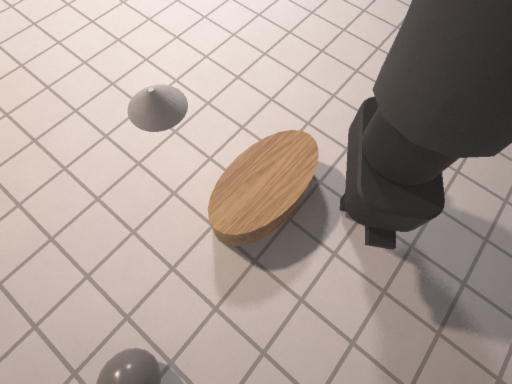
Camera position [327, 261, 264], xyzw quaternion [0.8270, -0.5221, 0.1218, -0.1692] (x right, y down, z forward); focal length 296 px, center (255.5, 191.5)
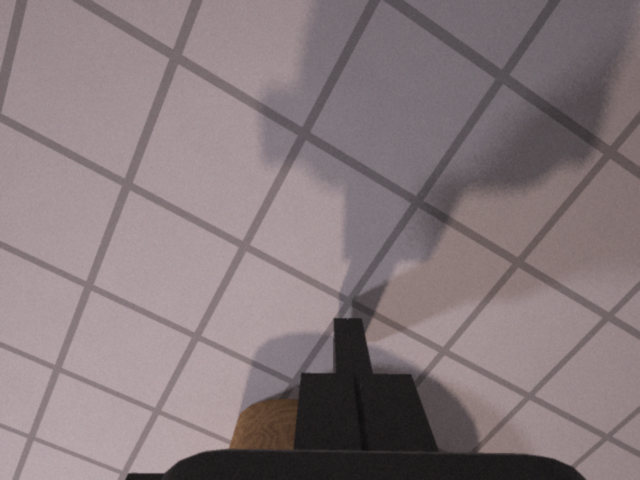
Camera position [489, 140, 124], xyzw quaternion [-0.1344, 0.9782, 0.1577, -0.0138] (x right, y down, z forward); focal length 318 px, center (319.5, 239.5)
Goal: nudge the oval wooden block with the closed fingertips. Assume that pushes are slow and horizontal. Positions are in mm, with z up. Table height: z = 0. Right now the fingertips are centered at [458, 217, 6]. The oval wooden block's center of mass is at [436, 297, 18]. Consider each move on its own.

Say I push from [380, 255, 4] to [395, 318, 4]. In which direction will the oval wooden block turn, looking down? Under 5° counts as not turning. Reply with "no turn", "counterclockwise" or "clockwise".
clockwise

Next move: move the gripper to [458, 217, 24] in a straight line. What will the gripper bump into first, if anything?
Nothing

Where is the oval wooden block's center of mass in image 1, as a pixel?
[264, 187]
